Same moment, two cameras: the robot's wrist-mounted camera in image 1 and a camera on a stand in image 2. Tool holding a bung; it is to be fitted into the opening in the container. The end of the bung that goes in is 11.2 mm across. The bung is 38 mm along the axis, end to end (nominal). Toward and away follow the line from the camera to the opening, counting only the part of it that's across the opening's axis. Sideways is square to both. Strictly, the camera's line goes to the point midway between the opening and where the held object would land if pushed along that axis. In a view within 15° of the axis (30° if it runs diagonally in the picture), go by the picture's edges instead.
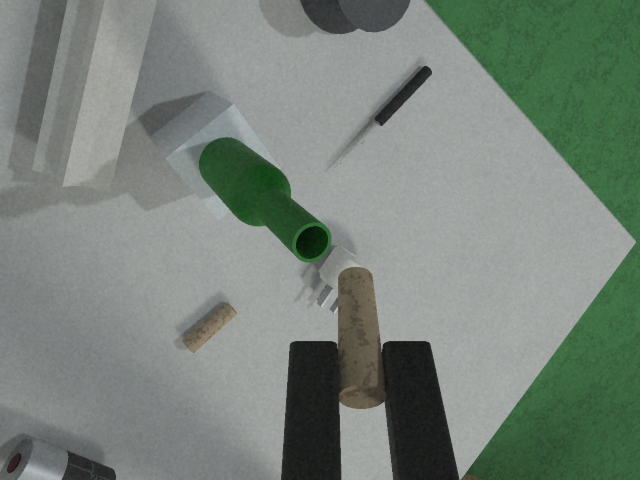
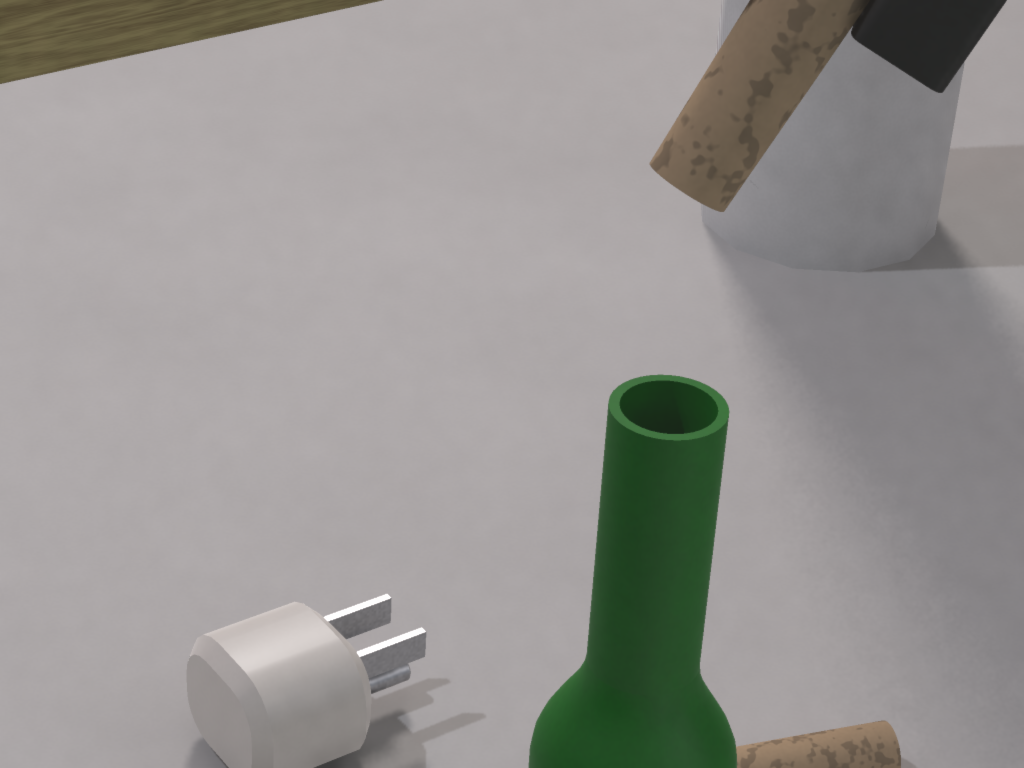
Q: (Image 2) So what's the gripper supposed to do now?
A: Tilt the bung's tail end 27° to the left and 18° nearer to the camera, pivoting on its leading end. Move the bung 0.7 mm further from the camera. Then guide it straight in.
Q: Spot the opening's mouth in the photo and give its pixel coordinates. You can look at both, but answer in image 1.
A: x=312, y=242
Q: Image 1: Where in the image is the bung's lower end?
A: x=355, y=278
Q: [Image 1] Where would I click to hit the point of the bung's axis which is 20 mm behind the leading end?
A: x=358, y=334
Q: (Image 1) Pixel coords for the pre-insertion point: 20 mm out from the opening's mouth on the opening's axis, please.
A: x=338, y=266
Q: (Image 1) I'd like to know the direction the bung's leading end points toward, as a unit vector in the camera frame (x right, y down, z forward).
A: [0.00, -0.70, 0.71]
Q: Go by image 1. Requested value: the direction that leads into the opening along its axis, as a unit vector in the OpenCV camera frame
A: [-0.42, -0.36, 0.83]
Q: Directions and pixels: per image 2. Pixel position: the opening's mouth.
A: x=668, y=406
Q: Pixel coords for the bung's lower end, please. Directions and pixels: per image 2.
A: x=686, y=187
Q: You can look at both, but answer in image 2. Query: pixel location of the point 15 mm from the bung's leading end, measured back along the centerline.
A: x=758, y=78
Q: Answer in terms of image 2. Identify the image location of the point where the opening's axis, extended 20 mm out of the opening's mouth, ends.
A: x=683, y=265
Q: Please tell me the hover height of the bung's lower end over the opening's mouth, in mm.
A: 30.8 mm
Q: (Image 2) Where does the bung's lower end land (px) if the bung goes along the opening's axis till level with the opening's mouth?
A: x=664, y=409
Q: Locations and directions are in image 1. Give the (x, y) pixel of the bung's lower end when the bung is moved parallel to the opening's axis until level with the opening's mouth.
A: x=313, y=240
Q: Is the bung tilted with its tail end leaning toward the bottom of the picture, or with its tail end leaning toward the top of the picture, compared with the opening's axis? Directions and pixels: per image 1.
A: down
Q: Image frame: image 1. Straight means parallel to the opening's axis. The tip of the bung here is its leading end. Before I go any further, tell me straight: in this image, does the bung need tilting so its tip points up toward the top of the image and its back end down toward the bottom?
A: No
